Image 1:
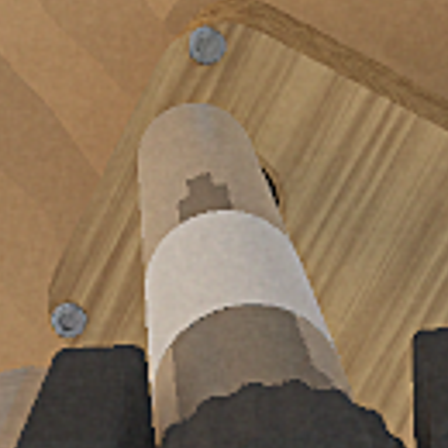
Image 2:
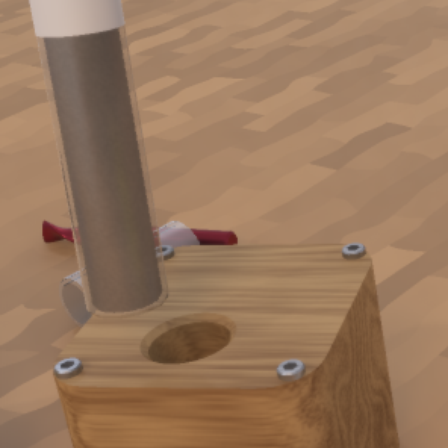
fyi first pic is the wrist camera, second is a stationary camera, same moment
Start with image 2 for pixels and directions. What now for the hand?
Tilt the gripped vial's rear end 3° to the left and 7° nearer to the camera, pivoting on its leading end. Shift the gripped vial 10 mm to the right and 3 mm further from the camera. Then slide it straight in.

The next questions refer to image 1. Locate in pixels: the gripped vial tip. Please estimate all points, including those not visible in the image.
[195, 158]

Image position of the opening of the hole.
[222, 208]

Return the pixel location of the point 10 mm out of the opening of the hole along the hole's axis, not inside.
[218, 223]

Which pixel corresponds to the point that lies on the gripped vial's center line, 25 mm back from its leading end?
[205, 204]

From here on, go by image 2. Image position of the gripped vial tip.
[128, 304]

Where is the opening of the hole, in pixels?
[188, 337]

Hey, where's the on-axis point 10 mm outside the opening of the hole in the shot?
[179, 297]

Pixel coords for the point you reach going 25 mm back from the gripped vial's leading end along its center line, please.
[108, 189]

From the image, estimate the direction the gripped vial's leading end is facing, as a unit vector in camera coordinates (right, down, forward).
[0.09, 0.96, 0.27]

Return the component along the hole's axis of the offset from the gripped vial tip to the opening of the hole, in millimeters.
13

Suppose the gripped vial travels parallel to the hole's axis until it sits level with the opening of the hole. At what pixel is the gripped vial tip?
[141, 356]

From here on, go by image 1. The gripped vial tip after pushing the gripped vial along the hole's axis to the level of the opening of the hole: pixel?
[201, 143]
